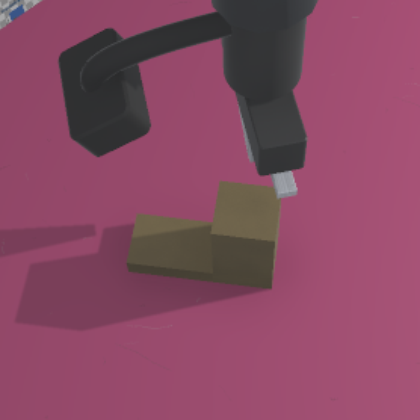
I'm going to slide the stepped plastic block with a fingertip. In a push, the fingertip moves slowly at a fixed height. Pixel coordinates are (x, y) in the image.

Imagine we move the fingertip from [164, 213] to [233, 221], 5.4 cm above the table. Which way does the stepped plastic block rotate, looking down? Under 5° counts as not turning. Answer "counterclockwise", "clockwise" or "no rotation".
no rotation
